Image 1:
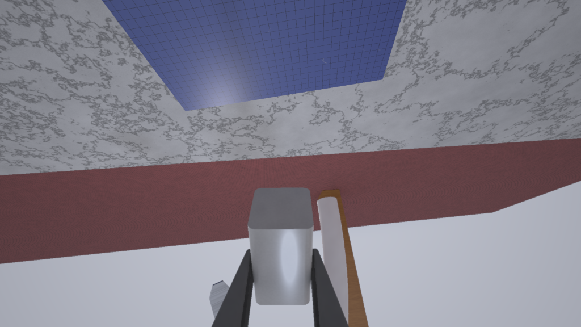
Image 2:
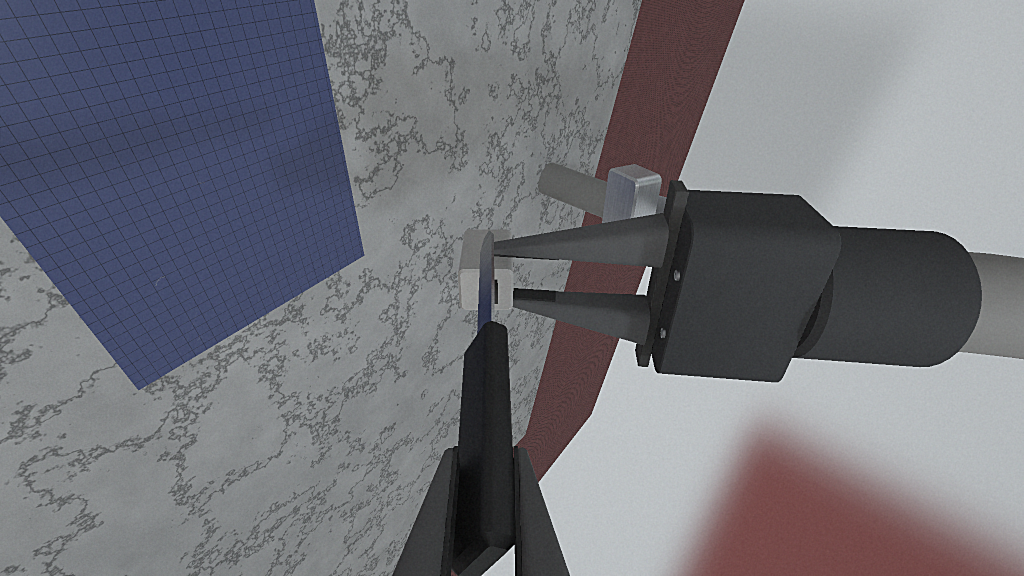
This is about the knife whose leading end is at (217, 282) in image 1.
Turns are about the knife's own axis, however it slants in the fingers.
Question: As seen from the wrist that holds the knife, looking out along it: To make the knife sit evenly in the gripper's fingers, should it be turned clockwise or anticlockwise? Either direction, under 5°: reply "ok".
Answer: Anticlockwise
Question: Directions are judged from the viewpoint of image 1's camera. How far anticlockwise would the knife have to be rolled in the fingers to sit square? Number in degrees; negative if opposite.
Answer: -29
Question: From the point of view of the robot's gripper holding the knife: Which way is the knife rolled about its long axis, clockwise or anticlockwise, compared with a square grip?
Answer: Clockwise
